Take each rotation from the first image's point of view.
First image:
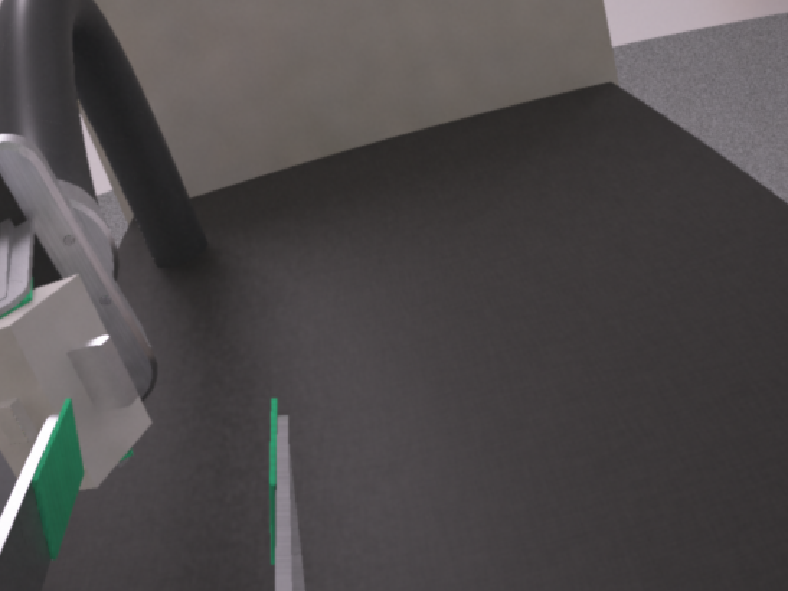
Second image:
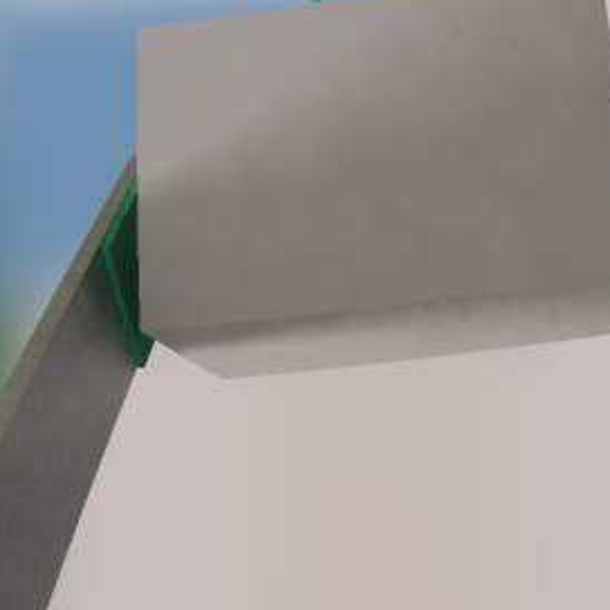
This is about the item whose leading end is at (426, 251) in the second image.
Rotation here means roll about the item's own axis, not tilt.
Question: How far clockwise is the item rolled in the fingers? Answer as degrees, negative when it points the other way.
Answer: 8
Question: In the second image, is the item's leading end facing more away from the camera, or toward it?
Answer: away
